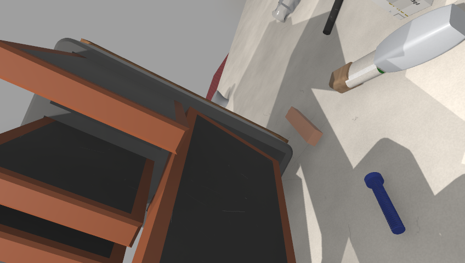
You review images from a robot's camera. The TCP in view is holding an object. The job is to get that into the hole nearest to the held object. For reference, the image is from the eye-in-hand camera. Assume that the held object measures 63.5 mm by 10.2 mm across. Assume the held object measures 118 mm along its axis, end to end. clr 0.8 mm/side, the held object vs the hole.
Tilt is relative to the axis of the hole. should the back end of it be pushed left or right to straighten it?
right

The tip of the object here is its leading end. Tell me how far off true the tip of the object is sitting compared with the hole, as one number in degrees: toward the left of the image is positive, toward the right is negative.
-12°

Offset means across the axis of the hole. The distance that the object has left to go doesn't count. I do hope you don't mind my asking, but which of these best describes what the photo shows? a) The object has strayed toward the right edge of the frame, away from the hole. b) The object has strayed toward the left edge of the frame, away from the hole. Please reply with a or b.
b

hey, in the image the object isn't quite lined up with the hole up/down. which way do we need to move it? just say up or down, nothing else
down

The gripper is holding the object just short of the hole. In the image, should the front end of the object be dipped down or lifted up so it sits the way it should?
down

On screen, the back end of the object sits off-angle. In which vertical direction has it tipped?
Down

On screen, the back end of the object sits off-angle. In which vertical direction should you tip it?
Up

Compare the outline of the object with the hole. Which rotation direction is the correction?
Counterclockwise
